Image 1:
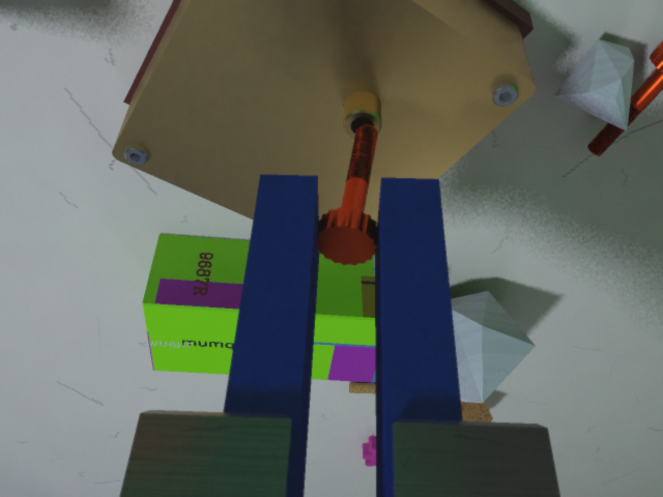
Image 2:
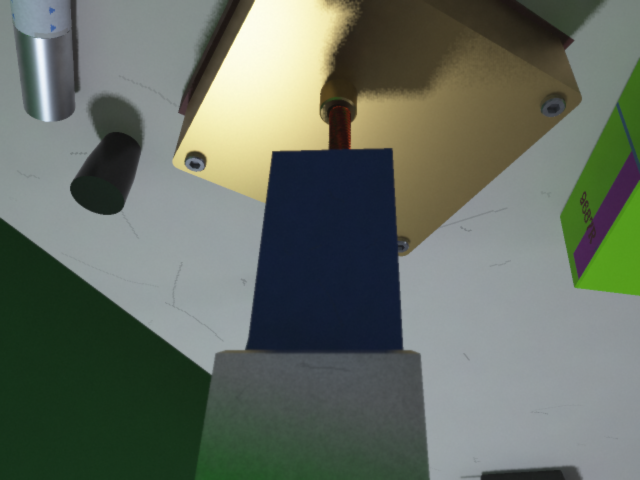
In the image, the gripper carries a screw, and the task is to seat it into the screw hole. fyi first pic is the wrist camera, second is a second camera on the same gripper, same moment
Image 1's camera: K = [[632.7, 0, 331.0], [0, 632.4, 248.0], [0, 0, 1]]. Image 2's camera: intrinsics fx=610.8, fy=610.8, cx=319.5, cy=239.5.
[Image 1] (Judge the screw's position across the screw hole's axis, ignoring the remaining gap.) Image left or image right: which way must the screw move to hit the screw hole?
Image left
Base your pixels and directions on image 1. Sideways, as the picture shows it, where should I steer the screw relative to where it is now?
Further left
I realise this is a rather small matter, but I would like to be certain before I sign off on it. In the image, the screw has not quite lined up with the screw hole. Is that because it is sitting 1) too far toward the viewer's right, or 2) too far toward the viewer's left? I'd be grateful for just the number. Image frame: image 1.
1
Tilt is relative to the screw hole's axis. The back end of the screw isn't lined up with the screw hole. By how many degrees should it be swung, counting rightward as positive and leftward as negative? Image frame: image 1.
+7°
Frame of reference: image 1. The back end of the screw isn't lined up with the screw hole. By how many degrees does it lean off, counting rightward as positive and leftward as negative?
-7°
